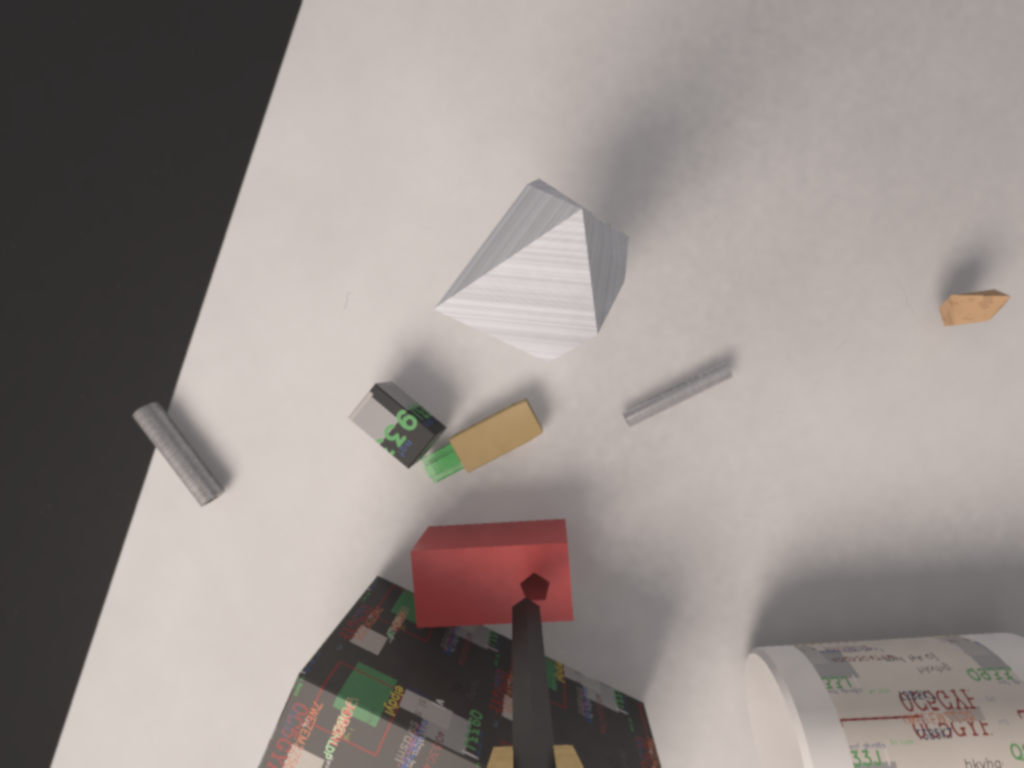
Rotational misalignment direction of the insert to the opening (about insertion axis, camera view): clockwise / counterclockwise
clockwise
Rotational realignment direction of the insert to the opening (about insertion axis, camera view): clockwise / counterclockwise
counterclockwise
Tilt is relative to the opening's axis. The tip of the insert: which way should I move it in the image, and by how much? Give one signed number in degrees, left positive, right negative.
-5°
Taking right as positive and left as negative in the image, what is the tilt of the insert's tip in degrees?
-5°
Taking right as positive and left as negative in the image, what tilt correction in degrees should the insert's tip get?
5°
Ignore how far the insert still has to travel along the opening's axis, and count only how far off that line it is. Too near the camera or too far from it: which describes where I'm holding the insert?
Too far from it.
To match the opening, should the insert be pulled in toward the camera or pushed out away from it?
Pulled in
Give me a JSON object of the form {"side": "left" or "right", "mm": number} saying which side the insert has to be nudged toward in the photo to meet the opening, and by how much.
{"side": "right", "mm": 2.7}
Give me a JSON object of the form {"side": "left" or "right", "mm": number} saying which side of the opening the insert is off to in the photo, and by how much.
{"side": "left", "mm": 2.7}
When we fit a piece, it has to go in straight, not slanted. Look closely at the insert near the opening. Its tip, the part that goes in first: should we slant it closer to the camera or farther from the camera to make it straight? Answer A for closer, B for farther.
B
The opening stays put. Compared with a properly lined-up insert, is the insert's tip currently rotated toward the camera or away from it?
The tip is rotated 4° toward the camera.
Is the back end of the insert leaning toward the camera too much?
No
